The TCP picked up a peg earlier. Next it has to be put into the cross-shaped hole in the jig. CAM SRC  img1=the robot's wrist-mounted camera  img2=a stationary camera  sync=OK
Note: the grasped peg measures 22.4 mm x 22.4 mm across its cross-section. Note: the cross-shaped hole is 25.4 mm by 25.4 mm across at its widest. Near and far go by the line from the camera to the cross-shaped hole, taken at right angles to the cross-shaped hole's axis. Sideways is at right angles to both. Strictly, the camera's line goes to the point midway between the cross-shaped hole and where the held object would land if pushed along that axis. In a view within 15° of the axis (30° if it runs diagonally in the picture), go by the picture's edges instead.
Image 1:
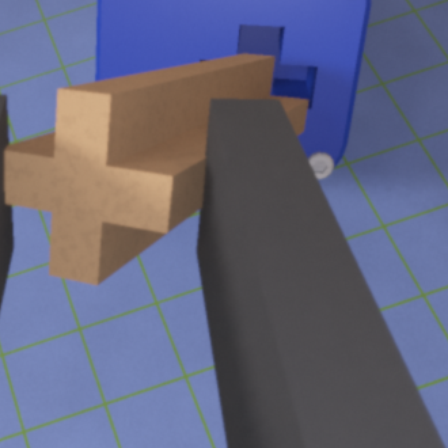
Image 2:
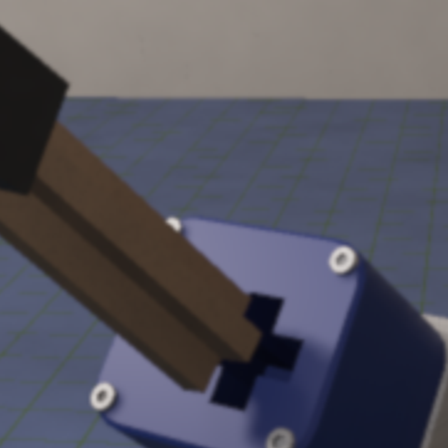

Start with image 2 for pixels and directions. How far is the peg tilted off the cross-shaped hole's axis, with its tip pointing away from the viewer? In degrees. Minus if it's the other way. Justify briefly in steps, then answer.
If it were straight, the peg would be seen about 38° from end-on
It's seen about 53° from end-on
Its tail end leans 53 - 38 = 15° away from the viewer, so its tip points toward the viewer
Answer: -15

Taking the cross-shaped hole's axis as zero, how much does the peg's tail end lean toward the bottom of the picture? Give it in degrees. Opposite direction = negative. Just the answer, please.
-3
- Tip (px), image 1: [252, 109]
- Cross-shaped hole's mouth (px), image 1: [255, 84]
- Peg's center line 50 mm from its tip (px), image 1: [178, 143]
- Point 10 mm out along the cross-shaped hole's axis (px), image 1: [255, 95]
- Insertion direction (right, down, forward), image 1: [0.21, -0.43, 0.88]
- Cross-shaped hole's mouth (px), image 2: [247, 350]
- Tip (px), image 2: [217, 343]
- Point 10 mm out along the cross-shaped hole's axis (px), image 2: [224, 332]
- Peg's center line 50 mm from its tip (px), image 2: [59, 204]
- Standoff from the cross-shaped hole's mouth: 10.7 mm
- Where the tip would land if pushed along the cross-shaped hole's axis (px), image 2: [242, 362]
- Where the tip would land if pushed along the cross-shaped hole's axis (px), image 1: [253, 96]

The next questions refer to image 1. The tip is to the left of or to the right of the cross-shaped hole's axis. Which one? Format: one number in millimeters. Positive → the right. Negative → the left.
-0.2
